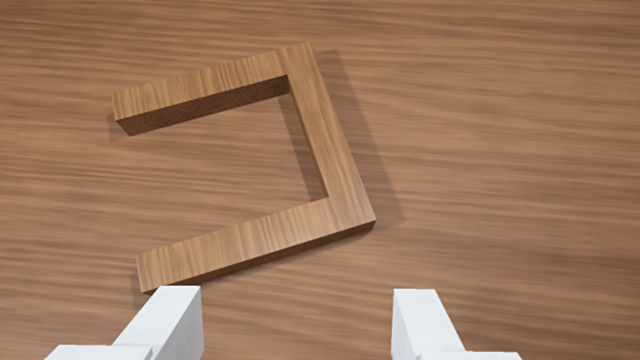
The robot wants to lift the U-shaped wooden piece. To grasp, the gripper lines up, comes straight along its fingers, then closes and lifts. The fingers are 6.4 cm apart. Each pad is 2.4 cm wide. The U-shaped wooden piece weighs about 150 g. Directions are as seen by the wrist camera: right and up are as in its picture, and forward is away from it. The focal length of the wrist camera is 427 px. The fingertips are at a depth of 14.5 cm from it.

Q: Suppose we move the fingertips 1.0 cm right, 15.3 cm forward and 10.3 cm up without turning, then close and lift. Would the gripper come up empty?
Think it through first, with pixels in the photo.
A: Open fingertips: [277, 99] and [369, 99]
Their height above the table: 3.4 cm
Way in: clear.
Between the pads: nothing. They close 0.3 cm short of it.
Answer: Yes

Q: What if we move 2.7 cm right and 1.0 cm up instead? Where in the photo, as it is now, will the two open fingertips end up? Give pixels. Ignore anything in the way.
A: [282, 286] and [471, 289]

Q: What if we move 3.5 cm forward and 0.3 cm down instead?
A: [226, 296] and [377, 298]

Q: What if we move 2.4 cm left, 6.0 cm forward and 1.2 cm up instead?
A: [187, 251] and [320, 253]
